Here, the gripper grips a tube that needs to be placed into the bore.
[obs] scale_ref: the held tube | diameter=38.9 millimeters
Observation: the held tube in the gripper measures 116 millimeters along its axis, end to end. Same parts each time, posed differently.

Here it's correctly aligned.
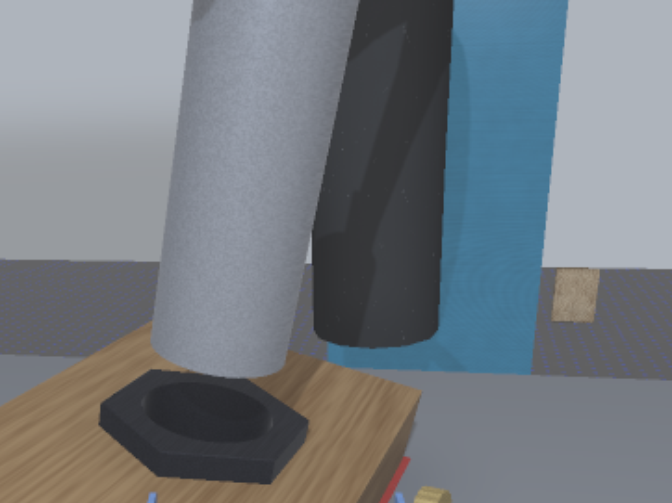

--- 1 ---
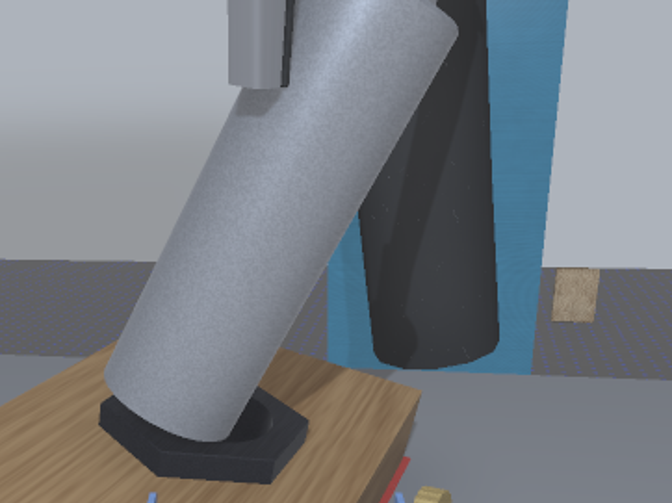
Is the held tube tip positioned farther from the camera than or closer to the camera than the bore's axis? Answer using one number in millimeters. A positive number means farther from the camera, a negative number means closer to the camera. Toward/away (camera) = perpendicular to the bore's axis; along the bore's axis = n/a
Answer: -11.9
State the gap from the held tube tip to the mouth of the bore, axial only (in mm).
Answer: 7.1 mm

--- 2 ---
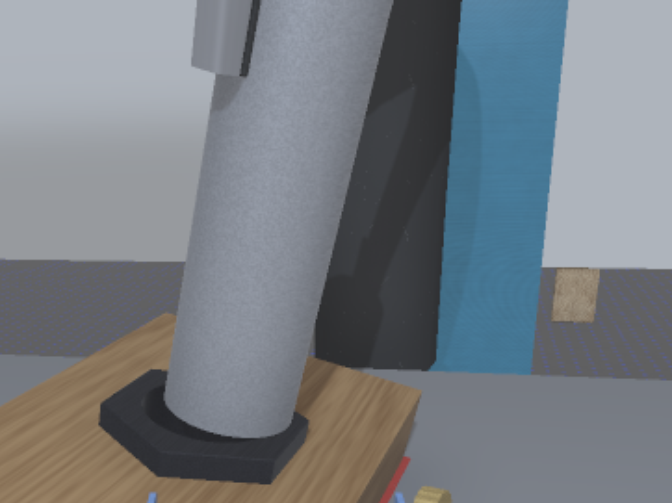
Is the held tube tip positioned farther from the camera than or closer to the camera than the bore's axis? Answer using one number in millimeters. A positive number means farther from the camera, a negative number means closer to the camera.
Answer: 4.0
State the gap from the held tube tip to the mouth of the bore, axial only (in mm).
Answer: 0.8 mm

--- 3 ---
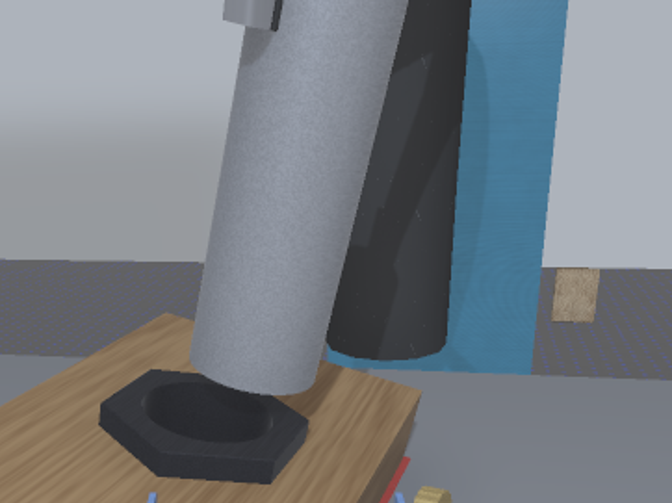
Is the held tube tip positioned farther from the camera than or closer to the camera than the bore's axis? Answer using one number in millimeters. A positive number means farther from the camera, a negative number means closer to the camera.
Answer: 13.3
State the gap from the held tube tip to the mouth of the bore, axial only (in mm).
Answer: 11.0 mm

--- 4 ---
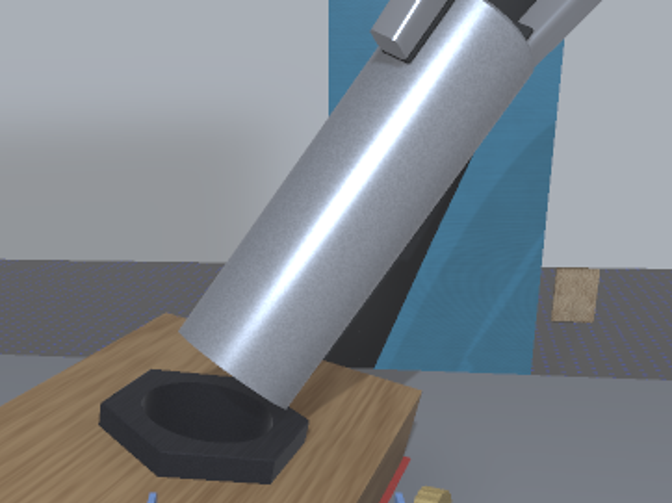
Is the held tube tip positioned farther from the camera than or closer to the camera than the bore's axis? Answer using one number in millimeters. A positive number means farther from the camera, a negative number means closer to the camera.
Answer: 3.6
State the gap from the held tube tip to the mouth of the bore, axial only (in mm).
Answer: 12.7 mm

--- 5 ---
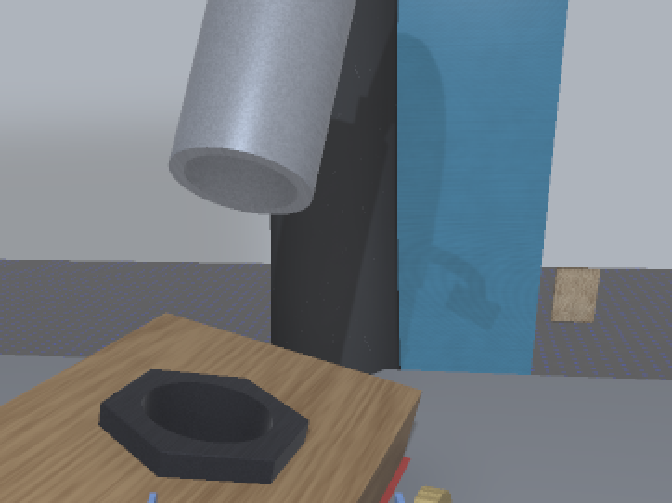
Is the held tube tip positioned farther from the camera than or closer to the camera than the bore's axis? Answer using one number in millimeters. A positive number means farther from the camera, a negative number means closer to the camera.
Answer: 2.5
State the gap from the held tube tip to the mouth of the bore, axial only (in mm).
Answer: 65.8 mm

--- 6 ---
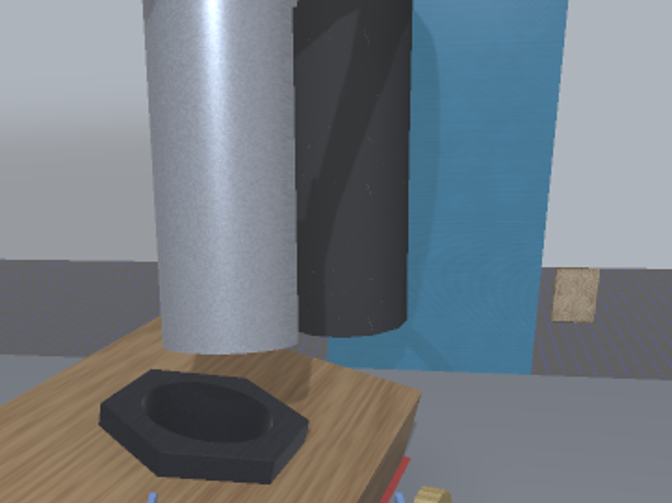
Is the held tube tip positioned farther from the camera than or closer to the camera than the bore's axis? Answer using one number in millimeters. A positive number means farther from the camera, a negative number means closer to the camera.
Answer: 2.5
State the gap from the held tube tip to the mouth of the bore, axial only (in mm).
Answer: 21.2 mm

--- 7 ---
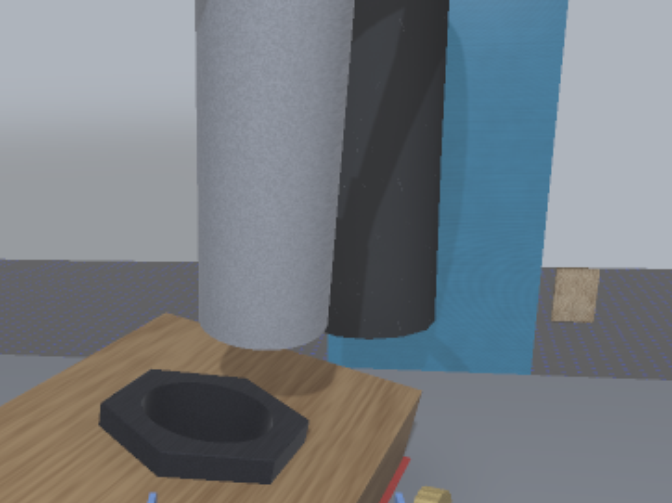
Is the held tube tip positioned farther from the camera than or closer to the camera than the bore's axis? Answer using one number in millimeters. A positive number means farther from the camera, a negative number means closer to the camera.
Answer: 18.2
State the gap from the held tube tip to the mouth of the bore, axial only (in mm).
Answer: 24.9 mm
